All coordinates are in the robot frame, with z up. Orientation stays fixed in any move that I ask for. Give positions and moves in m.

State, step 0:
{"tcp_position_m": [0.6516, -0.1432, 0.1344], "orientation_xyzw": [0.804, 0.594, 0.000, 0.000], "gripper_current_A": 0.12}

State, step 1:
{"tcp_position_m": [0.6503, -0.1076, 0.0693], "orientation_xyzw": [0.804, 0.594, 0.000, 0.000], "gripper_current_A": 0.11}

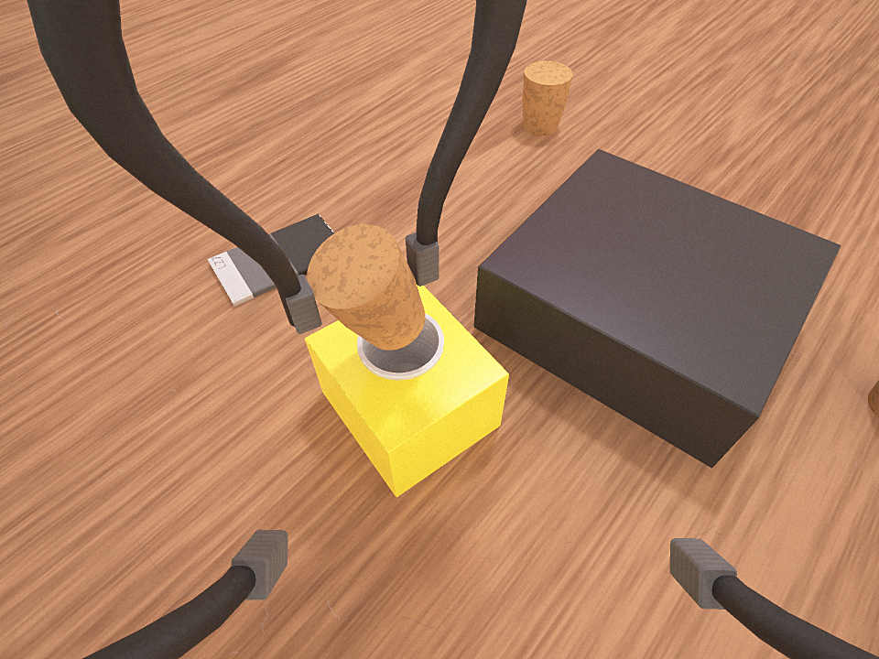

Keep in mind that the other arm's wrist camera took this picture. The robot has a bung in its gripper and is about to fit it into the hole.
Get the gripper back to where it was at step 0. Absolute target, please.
[0.6516, -0.1432, 0.1344]

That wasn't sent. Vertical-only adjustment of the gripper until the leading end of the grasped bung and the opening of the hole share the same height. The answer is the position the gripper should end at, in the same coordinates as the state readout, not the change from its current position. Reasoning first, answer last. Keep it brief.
Now at [0.6503, -0.1076, 0.0693]
Move by [0.0000, 0.0000, -0.0136]
x: 0.6503 + 0.0000 = 0.6503
y: -0.1076 + 0.0000 = -0.1076
z: 0.0693 - 0.0136 = 0.0557
So: [0.6503, -0.1076, 0.0557]

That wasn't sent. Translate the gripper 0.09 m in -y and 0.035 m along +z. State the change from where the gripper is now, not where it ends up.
[0.0000, -0.0900, 0.0350]
